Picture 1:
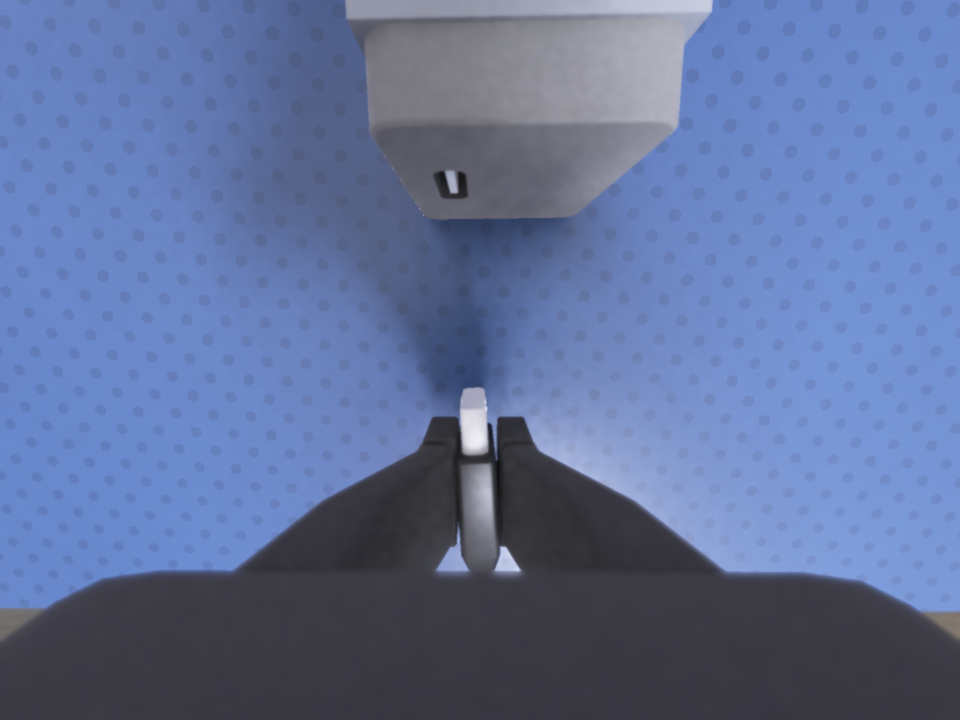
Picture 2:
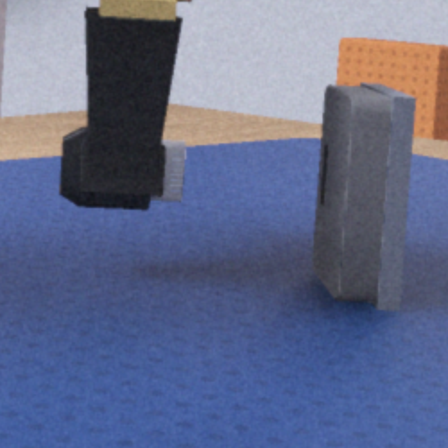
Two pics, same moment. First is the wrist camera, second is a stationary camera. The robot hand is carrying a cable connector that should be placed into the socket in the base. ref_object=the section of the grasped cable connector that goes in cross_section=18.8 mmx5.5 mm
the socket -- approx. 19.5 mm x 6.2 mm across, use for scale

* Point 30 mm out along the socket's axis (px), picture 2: (229, 169)
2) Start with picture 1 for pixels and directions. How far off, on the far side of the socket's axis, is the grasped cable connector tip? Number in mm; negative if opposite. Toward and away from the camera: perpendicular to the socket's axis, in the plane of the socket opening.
1
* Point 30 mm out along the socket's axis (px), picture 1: (455, 332)
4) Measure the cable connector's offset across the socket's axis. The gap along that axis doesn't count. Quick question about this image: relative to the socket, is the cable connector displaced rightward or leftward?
It's displaced rightward.
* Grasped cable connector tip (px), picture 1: (473, 397)
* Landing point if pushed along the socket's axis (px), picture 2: (326, 179)
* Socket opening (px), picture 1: (452, 186)
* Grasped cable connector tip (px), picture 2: (183, 171)
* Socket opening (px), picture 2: (324, 174)
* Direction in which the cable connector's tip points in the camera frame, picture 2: [0.99, 0.06, 0.12]
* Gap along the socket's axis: 45 mm
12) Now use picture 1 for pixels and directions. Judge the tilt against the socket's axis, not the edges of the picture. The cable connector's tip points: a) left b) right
a
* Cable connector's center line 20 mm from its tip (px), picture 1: (477, 479)
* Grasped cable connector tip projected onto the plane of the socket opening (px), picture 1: (470, 187)
